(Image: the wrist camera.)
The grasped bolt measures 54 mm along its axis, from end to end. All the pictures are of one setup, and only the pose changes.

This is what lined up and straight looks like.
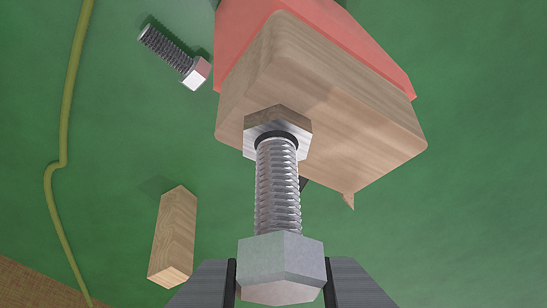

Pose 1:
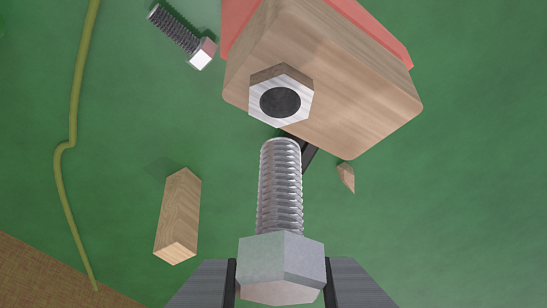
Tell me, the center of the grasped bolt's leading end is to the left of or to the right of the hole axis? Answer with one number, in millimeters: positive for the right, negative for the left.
0

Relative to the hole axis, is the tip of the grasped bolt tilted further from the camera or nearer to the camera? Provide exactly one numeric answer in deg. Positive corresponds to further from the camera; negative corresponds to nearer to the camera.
0.0

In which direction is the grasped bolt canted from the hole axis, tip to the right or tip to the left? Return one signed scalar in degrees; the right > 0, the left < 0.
1.4

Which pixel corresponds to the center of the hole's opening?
x=280, y=103

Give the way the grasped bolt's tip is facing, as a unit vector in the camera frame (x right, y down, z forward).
[0.03, -0.77, 0.63]

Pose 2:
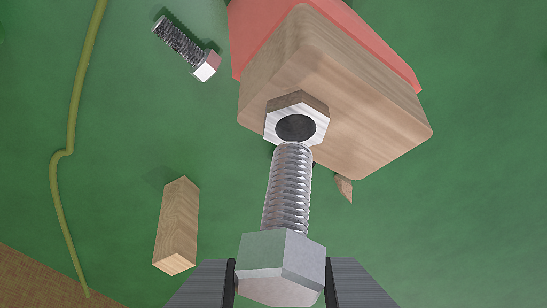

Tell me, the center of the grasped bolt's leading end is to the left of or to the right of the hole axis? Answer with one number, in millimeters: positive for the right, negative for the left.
-2

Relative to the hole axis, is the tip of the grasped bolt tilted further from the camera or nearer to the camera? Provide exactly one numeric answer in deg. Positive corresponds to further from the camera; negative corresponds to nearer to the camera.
3.9

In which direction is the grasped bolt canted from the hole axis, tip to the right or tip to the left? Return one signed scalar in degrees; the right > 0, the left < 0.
7.8

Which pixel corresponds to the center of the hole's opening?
x=295, y=129

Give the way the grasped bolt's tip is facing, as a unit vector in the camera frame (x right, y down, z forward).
[0.14, -0.73, 0.67]

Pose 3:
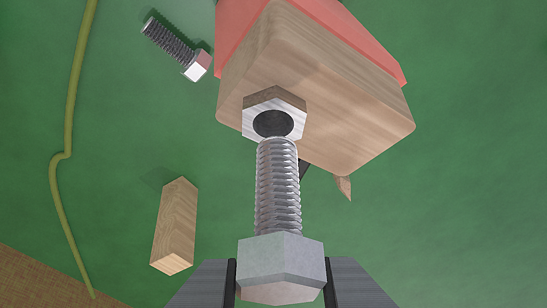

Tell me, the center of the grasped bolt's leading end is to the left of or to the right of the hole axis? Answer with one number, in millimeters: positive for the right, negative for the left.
1

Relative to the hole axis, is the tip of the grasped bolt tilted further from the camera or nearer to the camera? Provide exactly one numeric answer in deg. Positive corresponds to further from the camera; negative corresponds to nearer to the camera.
-1.0

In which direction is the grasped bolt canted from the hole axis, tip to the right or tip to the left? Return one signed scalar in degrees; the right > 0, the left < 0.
0.2

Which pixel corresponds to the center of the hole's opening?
x=273, y=125

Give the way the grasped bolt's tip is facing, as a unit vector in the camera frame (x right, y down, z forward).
[0.00, -0.78, 0.62]

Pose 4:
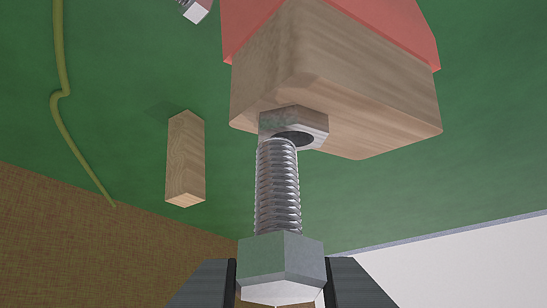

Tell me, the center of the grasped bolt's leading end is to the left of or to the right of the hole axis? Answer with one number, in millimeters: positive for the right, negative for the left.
-6

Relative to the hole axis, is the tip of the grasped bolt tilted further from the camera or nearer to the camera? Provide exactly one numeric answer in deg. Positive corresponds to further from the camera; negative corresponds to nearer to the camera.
19.9

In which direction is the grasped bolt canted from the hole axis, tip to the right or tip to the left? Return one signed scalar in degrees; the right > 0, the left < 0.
-1.3

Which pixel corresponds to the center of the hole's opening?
x=291, y=139

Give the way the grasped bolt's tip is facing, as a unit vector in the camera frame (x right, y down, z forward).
[-0.01, -0.77, 0.63]

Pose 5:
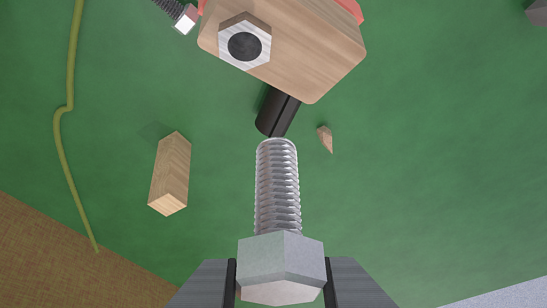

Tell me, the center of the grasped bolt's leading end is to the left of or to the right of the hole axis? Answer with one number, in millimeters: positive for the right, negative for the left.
15

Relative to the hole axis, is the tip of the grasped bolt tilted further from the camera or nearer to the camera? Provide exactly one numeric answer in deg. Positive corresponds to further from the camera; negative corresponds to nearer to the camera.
2.8

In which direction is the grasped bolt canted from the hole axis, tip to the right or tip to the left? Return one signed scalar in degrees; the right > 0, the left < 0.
0.4

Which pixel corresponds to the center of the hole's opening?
x=244, y=47

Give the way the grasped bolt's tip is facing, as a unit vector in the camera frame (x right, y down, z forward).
[-0.01, -0.77, 0.63]

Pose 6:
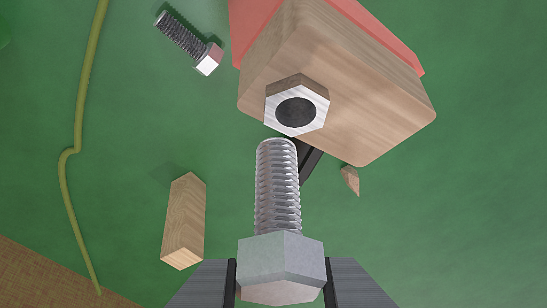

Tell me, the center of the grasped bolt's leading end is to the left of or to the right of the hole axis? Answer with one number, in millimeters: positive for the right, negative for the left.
-9

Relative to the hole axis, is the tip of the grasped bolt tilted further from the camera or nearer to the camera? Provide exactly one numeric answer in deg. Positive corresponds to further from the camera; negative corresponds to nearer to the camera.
0.0

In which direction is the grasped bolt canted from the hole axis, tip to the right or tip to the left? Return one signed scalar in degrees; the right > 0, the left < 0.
0.0

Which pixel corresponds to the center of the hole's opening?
x=295, y=113

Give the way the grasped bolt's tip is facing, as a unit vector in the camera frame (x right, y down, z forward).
[-0.01, -0.77, 0.63]

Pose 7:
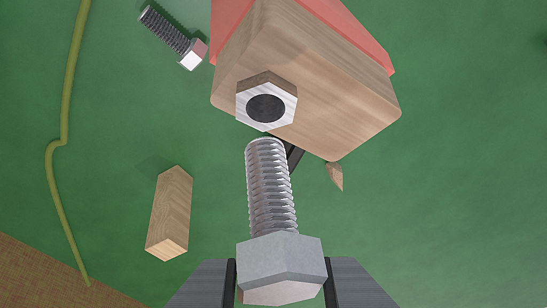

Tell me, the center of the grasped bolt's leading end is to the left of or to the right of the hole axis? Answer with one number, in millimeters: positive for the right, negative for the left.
0

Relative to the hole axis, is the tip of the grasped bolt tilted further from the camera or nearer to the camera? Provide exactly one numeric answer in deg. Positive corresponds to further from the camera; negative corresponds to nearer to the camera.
0.3

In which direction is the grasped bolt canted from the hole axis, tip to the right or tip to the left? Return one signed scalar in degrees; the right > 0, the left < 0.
-5.6

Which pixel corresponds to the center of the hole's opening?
x=265, y=109

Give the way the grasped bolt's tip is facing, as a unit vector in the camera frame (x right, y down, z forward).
[-0.10, -0.78, 0.62]
